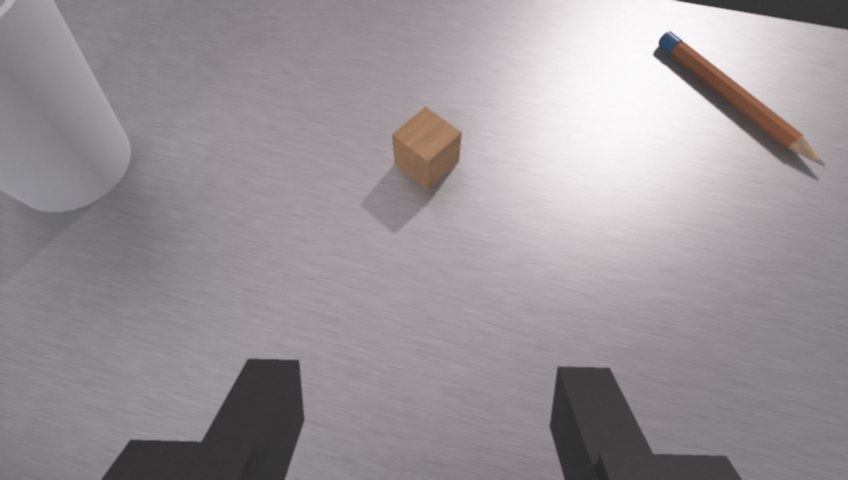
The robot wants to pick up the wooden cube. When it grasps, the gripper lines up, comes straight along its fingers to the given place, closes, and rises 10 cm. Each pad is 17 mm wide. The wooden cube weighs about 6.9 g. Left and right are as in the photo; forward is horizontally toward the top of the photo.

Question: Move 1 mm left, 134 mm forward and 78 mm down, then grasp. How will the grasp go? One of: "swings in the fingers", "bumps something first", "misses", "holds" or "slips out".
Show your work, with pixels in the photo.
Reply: Open fingertips: (364, 139) and (484, 142)
Their height above the table: 12 mm
Way in: clear.
The fingers overlap it by 21 mm from their tips.
Width at the pads: 31 mm
Once gripped, the pads press on it head-on.
Weight: about 6.9 g
Center of mass: (426, 148)
The pads can hold that.
Answer: holds

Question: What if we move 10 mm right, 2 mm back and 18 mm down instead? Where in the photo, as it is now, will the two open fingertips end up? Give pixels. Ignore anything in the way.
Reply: (357, 411) and (579, 416)

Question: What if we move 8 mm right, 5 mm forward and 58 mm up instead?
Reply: (277, 259) and (696, 268)
